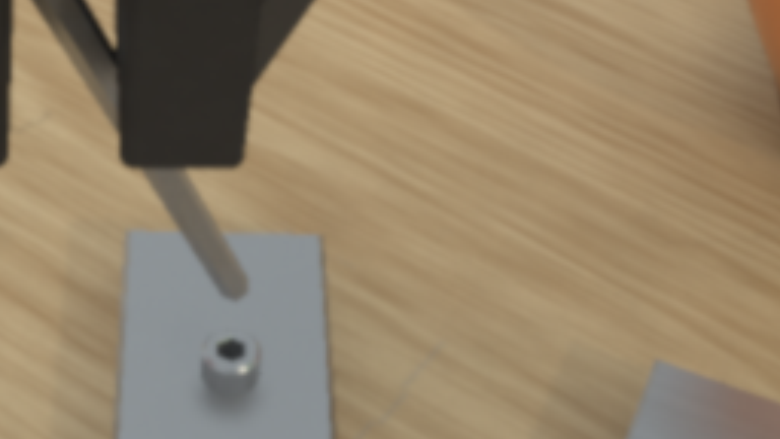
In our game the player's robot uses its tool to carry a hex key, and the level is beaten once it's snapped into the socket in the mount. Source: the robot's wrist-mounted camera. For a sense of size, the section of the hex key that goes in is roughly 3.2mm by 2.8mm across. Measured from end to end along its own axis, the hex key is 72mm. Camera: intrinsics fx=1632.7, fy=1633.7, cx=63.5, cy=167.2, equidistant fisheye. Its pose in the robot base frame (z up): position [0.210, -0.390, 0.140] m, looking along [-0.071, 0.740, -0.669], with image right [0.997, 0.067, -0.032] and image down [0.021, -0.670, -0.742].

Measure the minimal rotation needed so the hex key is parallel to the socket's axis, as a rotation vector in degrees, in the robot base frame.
[-24, 14, 0]
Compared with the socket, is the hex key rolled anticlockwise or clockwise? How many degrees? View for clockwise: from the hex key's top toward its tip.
Unclear from this view: probably between 6° clockwise and 26° anticlockwise. A closer look or another angle would help.
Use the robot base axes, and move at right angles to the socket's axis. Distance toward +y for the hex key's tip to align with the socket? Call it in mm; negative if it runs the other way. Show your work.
Move to the right ≈ 0.0 mm, along [1.00, -0.05, 0.00]
Move away from the viewer ≈ 2.4 mm, along [0.05, 1.00, 0.00]
y: 0.0 × -0.05 + 2.4 × 1.0 = 2.4 mm
=> 2.4
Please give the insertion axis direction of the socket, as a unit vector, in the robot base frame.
[0.00, 0.00, -1.00]
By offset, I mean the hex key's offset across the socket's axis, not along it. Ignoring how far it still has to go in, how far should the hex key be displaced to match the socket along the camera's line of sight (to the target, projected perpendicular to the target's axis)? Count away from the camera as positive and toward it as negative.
+2.4 mm
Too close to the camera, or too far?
Too close.
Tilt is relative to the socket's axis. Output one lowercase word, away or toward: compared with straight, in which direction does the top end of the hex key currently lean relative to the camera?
toward
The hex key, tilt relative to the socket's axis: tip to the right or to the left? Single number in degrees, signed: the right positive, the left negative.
12
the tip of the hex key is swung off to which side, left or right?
right
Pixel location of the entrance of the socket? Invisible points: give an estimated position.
(231, 349)
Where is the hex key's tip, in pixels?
(235, 287)
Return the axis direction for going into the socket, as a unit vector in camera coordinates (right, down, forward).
[0.03, 0.74, 0.67]
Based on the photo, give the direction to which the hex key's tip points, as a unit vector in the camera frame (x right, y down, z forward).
[0.29, 0.39, 0.88]
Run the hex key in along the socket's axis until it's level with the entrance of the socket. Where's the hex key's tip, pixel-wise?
(230, 365)
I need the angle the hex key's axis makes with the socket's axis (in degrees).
28
